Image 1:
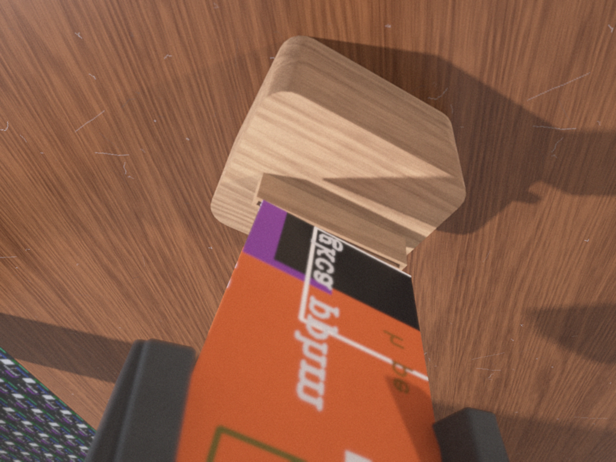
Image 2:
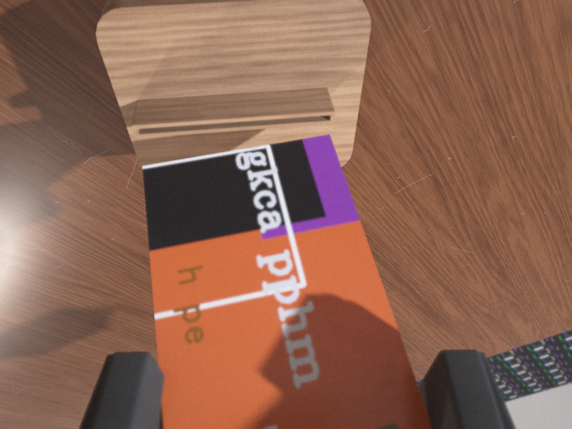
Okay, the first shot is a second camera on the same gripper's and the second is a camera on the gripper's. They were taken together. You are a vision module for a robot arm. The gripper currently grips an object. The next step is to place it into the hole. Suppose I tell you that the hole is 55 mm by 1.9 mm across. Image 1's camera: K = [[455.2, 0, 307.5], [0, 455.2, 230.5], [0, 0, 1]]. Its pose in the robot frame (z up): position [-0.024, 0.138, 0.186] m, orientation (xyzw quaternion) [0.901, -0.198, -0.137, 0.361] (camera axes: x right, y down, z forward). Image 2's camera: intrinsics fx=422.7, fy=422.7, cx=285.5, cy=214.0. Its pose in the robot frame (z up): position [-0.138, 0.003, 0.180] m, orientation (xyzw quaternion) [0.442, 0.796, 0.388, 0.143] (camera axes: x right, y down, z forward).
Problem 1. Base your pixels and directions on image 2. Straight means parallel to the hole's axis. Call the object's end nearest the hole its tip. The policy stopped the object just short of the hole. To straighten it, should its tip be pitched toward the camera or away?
Its tip should be pitched away from the camera.
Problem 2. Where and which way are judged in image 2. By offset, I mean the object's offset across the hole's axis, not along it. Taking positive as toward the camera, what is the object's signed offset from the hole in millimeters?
-4.9 mm
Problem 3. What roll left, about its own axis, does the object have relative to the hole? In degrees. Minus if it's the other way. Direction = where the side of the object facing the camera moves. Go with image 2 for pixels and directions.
1
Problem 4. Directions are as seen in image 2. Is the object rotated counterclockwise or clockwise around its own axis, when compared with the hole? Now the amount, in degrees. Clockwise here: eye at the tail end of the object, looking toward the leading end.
1 deg counterclockwise
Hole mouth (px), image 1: (332,236)
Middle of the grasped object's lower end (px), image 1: (338,239)
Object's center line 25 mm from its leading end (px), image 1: (335,287)
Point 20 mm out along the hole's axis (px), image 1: (328,283)
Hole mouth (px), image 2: (235,124)
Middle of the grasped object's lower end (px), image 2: (238,150)
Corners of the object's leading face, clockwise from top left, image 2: (147,164), (325,134), (324,136), (148,166)
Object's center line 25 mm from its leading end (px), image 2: (255,226)
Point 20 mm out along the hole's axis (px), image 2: (238,172)
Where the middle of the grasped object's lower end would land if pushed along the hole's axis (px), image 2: (237,138)
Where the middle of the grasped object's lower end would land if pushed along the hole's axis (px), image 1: (339,227)
